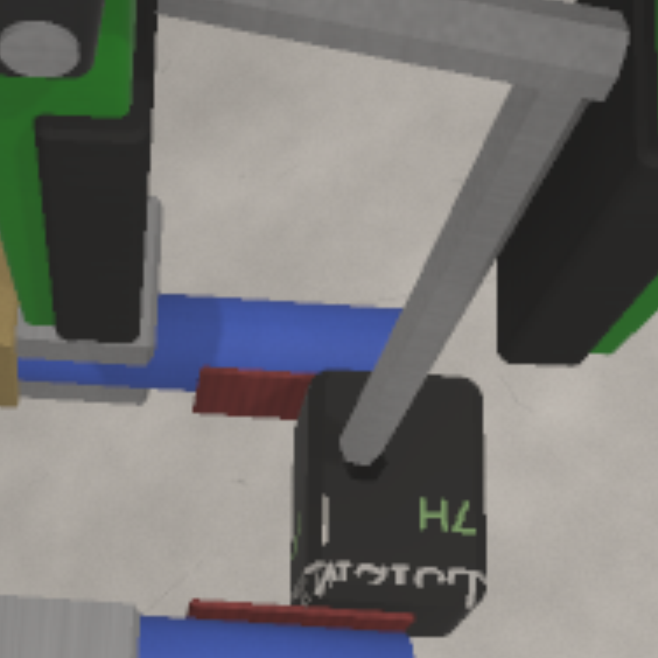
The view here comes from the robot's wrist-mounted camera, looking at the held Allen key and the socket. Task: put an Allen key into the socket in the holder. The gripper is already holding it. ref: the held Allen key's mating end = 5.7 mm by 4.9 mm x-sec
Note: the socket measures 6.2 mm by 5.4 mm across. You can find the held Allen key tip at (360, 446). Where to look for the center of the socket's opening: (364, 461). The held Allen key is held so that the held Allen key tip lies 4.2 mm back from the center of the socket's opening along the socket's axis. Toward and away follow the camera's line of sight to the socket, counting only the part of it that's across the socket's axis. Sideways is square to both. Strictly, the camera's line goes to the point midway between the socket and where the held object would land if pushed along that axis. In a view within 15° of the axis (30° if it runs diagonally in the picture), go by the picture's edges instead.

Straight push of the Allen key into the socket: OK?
Not yet. Swing the Allen key's back end 5.0 degrees away from the viewer, pivoting on its tip. Roll it 9.7 degrees anticlockwise, as seen from its back end. Move the Allen key 1.3 mm to the right. Then slide it straight in.
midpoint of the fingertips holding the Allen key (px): (320, 244)
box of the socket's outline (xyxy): [341, 442, 386, 481]
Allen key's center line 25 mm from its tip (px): (400, 372)
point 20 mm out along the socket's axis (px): (396, 393)
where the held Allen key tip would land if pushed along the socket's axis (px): (354, 459)
